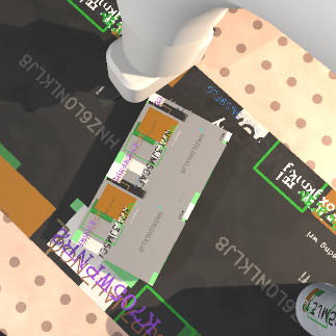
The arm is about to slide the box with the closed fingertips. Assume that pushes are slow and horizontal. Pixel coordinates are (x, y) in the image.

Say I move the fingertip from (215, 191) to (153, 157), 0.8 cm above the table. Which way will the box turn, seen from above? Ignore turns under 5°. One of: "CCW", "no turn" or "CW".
CCW
